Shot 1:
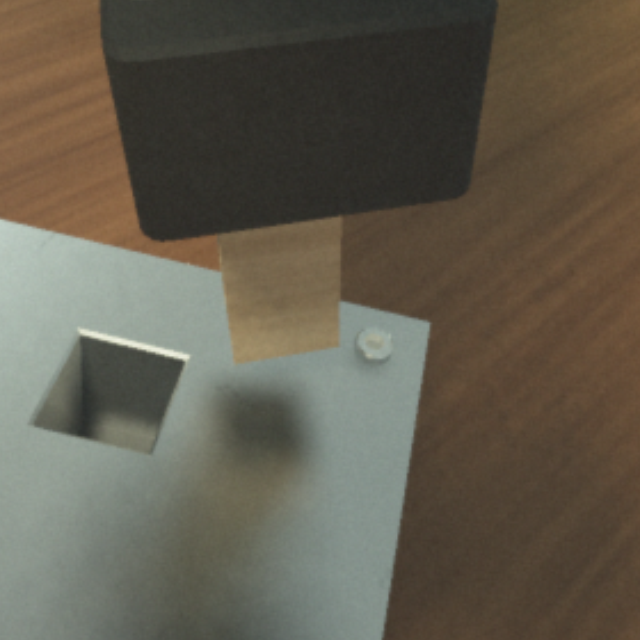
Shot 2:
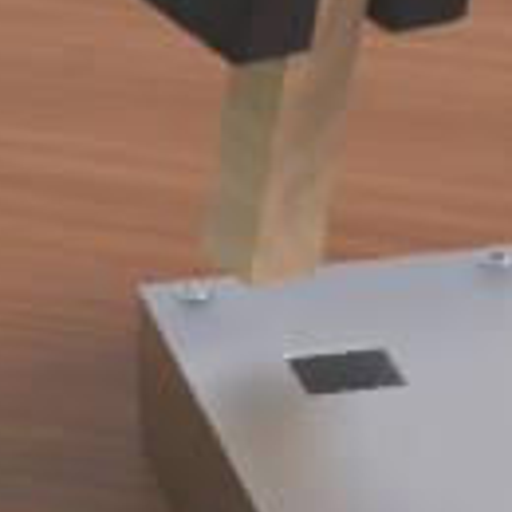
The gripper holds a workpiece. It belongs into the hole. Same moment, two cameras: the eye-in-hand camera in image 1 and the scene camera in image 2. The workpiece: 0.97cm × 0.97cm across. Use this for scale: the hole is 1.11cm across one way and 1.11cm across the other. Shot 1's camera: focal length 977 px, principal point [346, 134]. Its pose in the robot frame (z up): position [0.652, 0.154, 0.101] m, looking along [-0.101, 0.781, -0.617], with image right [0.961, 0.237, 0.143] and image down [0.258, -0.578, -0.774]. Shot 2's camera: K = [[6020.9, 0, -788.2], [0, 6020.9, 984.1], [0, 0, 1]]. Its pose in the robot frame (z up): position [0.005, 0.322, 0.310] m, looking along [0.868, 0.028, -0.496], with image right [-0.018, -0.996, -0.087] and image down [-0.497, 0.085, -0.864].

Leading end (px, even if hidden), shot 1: [279, 315]
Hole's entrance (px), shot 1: [112, 388]
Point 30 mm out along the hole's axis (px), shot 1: [111, 149]
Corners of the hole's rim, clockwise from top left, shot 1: [80, 331], [186, 357], [148, 451], [32, 422]
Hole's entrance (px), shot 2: [346, 369]
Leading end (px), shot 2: [258, 263]
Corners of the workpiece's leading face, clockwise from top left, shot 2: [205, 253], [267, 239], [311, 273], [249, 287]
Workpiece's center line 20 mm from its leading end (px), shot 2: [285, 106]
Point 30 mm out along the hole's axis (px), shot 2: [348, 121]
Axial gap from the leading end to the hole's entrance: 7.9 mm
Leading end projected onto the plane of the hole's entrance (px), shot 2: [258, 327]
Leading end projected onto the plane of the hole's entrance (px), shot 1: [271, 367]
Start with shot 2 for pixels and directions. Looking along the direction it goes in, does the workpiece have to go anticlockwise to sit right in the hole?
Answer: No
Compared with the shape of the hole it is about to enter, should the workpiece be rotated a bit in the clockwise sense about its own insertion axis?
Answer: Yes
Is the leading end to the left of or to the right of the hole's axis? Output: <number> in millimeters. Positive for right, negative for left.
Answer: -9.9
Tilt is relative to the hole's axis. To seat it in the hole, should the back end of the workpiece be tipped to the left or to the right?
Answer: left
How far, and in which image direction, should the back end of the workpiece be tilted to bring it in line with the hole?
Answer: 9° to the left
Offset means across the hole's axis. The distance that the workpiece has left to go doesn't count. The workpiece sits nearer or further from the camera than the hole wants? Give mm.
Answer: Further, 12.0 mm.
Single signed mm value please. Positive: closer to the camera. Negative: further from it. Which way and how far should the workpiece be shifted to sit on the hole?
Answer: 12.0
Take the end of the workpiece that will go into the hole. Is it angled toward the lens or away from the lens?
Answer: Away from the lens
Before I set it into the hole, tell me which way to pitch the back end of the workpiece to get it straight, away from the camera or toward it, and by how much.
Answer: Away from the camera by 4°
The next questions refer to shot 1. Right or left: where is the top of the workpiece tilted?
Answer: left
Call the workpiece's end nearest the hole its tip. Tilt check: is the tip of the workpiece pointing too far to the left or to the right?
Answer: right
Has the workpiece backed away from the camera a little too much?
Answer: Yes
